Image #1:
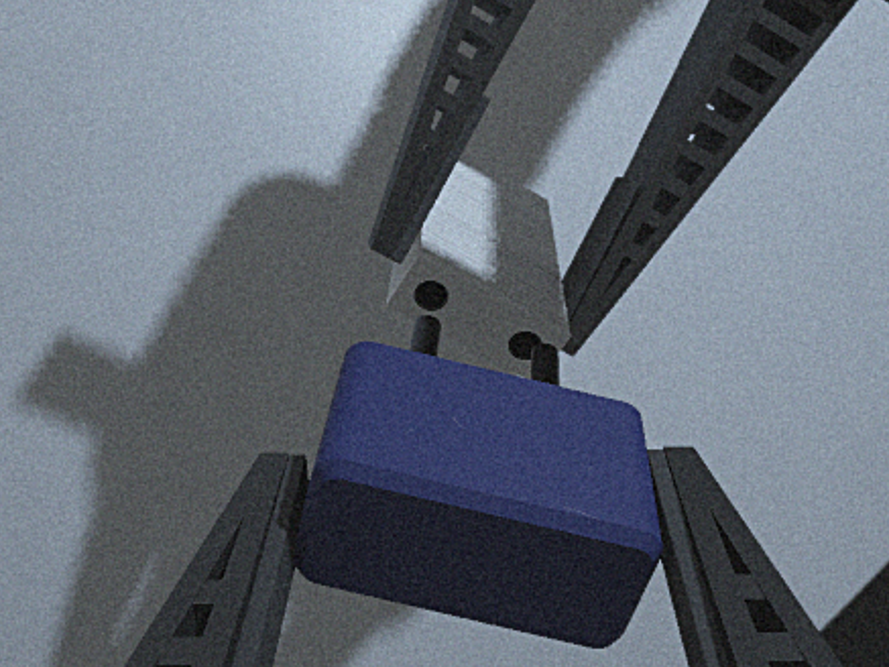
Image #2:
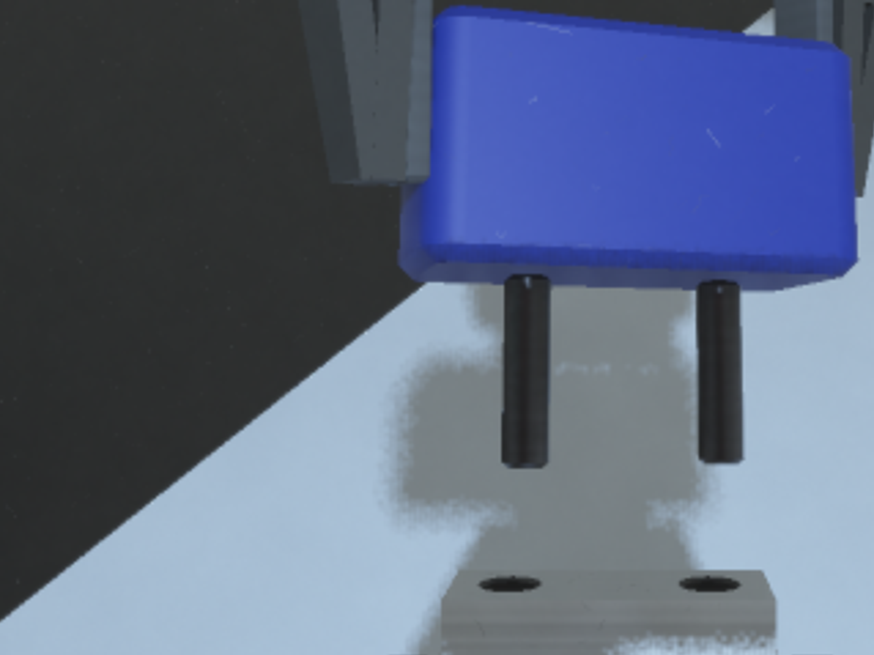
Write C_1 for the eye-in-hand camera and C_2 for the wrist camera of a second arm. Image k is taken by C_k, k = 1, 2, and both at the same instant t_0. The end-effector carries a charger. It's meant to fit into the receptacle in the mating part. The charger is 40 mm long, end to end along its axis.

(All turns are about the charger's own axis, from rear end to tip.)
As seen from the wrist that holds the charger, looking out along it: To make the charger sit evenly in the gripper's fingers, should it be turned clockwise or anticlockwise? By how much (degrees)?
15° anticlockwise
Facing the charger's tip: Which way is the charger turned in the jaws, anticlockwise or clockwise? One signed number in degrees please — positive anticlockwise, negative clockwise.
15
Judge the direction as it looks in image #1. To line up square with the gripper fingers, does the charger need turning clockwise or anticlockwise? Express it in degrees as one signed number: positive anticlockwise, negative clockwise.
15
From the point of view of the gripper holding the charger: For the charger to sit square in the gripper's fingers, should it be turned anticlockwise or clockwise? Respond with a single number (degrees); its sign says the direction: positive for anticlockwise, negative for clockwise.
15
